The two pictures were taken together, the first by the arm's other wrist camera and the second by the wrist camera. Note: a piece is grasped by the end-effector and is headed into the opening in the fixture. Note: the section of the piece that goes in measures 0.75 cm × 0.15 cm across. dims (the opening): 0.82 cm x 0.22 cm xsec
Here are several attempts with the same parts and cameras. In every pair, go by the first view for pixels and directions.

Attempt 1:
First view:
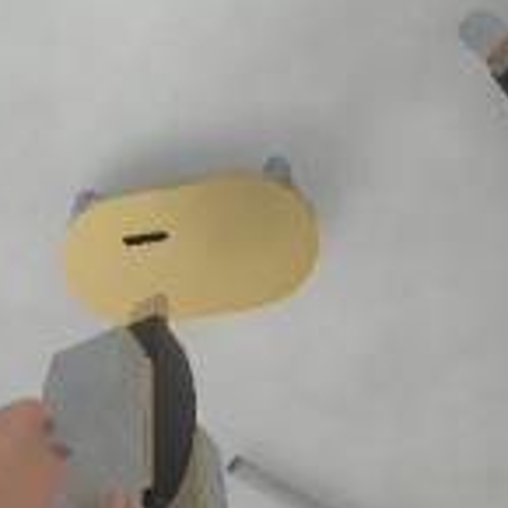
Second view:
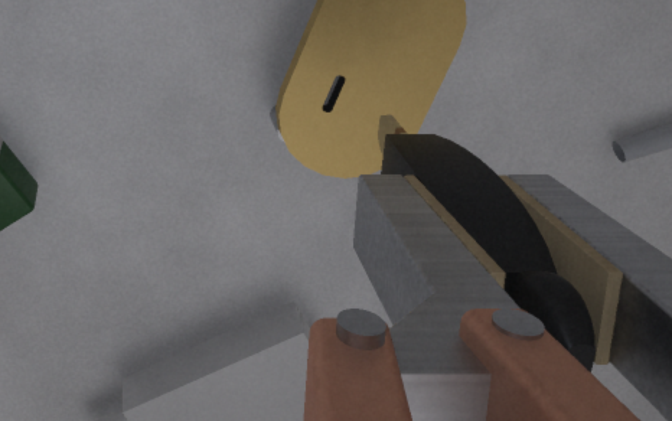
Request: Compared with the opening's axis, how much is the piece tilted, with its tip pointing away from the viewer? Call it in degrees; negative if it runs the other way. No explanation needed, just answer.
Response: -2
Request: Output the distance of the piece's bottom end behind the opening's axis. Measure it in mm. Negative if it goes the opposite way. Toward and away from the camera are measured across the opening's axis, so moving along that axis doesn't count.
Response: 3.5
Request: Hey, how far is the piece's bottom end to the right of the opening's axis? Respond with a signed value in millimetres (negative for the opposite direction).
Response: 3.0
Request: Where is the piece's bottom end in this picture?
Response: (151, 299)
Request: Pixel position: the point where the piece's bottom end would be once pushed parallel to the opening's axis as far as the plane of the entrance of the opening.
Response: (158, 257)

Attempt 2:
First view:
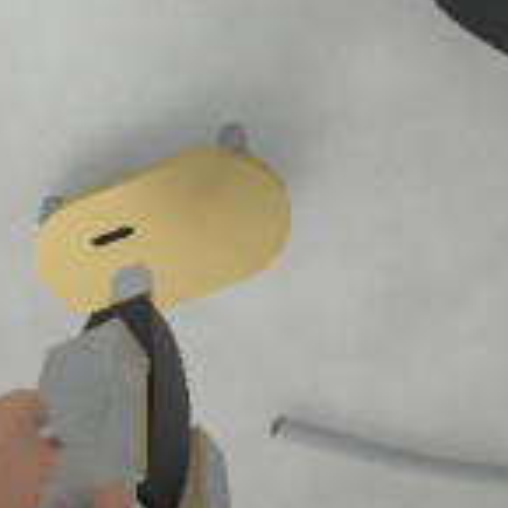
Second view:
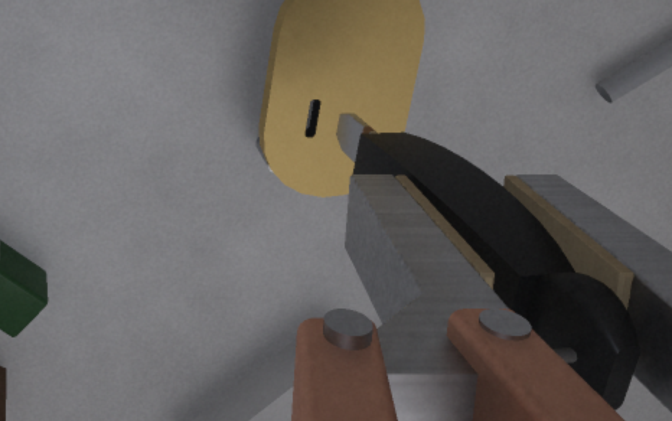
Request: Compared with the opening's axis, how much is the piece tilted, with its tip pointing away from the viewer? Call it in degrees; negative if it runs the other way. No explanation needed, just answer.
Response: -7
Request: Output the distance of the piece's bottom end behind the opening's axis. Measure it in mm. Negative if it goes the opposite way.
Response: -2.3
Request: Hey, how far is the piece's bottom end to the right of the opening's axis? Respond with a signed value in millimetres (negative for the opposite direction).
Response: 3.9
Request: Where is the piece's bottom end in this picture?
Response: (131, 266)
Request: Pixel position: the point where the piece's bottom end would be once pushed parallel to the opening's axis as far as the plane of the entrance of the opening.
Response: (136, 229)

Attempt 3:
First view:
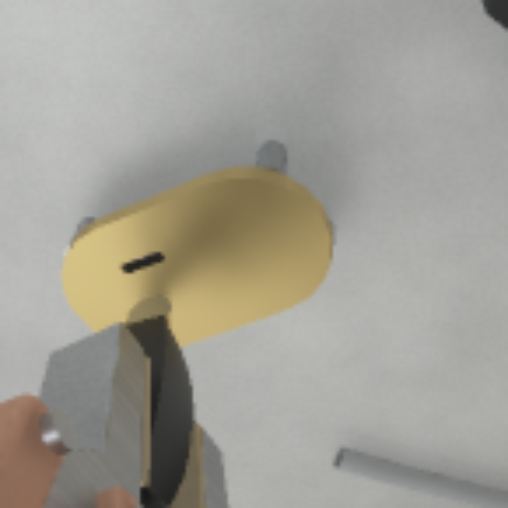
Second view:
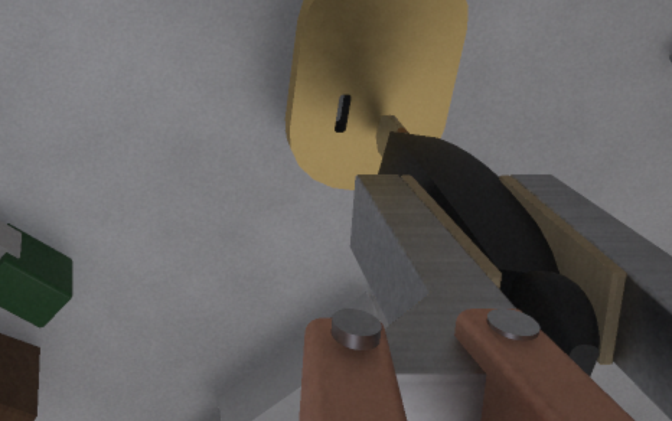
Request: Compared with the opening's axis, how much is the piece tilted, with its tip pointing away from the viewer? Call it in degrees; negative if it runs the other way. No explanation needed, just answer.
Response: 6
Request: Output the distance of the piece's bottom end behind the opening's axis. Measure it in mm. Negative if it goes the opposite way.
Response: 6.5
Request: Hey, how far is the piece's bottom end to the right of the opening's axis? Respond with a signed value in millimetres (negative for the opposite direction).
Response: 3.4
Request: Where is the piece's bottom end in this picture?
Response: (151, 299)
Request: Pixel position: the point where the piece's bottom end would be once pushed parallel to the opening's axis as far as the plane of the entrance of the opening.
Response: (152, 296)

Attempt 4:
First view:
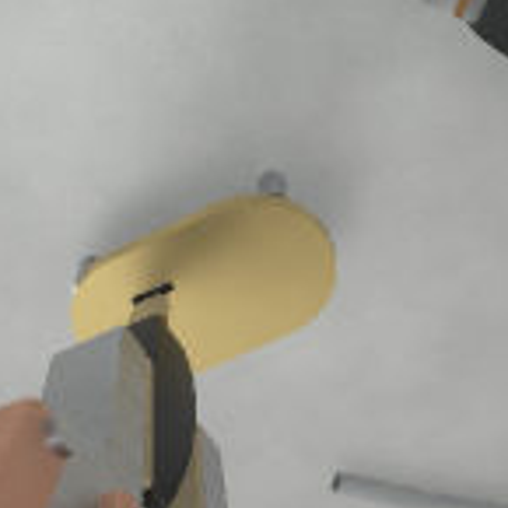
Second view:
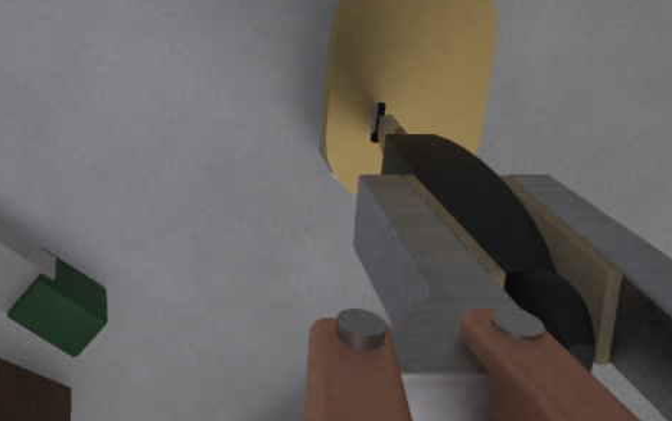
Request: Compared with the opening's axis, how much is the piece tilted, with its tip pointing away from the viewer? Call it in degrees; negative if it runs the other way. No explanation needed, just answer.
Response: 0
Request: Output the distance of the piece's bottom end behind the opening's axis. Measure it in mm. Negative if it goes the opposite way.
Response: 0.0
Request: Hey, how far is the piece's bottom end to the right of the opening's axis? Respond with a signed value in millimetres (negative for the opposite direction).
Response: 0.0
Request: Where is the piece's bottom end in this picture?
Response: (151, 299)
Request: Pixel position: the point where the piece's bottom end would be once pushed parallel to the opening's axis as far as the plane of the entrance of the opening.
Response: (152, 294)

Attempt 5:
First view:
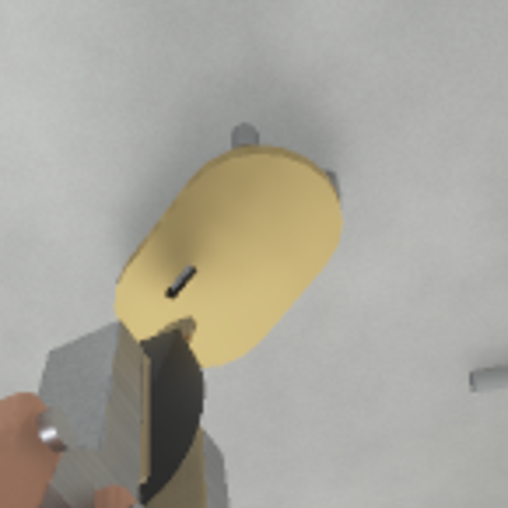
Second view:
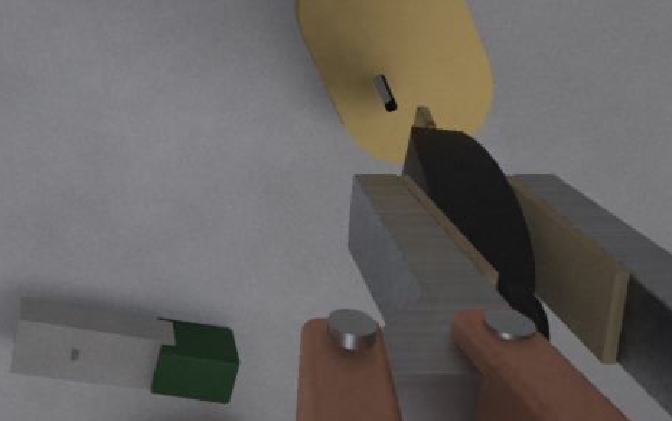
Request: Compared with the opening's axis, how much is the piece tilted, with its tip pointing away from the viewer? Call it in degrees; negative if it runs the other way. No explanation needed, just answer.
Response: 6
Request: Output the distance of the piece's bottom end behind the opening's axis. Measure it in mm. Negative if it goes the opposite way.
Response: 4.0
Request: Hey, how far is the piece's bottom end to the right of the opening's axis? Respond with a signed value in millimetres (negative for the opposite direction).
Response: 0.7
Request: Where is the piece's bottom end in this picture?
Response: (180, 321)
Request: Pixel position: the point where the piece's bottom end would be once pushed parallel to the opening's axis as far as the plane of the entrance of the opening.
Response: (182, 301)
